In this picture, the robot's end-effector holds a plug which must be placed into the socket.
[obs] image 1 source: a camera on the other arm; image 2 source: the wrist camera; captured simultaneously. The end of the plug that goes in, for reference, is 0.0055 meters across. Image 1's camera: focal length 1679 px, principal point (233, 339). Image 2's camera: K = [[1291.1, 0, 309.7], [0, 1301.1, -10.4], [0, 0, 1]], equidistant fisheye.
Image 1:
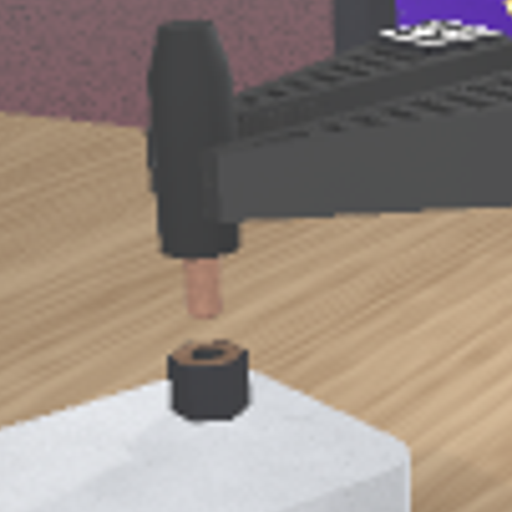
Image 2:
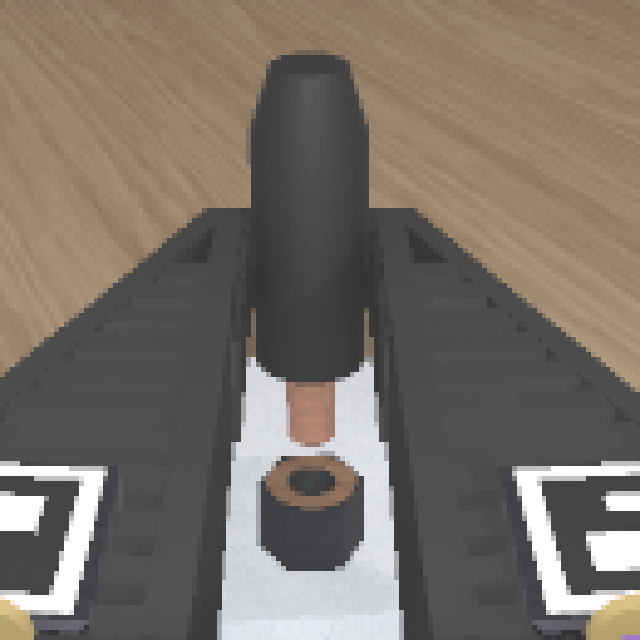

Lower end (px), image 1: (204, 315)
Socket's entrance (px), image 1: (207, 353)
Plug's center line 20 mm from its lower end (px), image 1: (196, 189)
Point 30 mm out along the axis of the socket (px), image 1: (194, 165)
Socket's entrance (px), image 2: (311, 481)
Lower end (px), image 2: (311, 437)
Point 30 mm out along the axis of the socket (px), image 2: (311, 252)
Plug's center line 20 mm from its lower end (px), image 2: (310, 283)
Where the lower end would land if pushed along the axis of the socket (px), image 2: (311, 481)
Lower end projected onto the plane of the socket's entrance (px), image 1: (207, 353)
